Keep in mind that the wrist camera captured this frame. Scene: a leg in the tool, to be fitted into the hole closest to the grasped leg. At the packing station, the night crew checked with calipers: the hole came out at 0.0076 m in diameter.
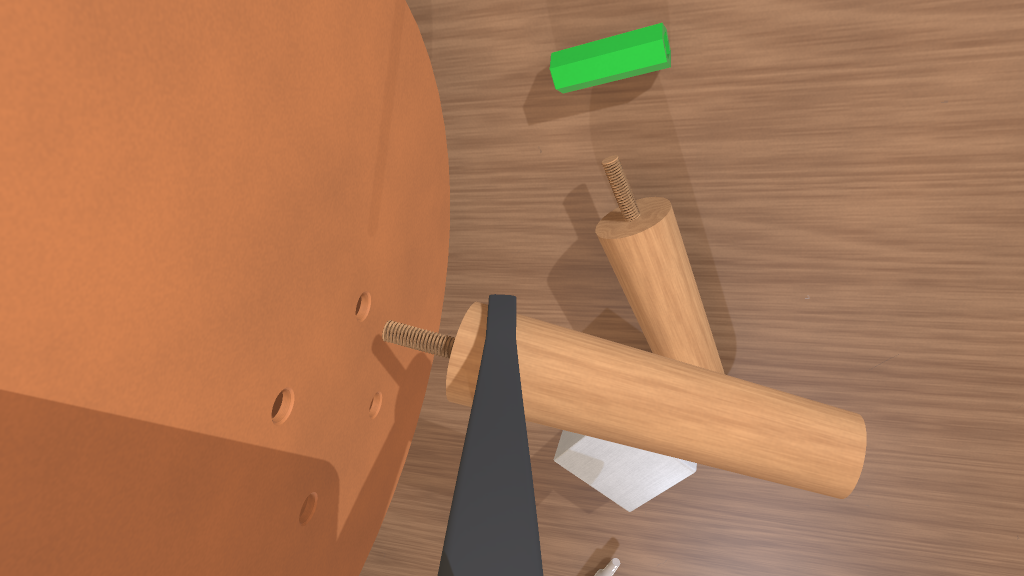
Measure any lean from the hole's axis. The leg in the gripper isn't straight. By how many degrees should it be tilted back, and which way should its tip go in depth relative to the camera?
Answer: 2°, tip away from the camera
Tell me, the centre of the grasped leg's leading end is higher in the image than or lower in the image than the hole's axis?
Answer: Lower
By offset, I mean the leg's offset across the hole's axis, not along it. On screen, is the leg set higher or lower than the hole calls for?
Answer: lower
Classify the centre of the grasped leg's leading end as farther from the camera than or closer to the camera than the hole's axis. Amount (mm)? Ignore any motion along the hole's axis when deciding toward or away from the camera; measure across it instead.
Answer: 1.3 mm farther
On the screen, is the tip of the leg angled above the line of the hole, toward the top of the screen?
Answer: Yes
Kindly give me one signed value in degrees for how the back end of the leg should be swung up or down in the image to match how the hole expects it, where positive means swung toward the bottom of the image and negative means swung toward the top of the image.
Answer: -2°
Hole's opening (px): (363, 306)
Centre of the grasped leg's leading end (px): (386, 330)
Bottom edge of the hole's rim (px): (360, 320)
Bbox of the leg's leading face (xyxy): [381, 319, 391, 341]
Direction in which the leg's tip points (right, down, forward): [-0.95, -0.24, 0.19]
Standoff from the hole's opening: 7.5 mm
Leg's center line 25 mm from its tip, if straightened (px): (476, 351)
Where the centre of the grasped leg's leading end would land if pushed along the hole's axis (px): (361, 324)
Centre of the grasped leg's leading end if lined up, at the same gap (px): (389, 312)
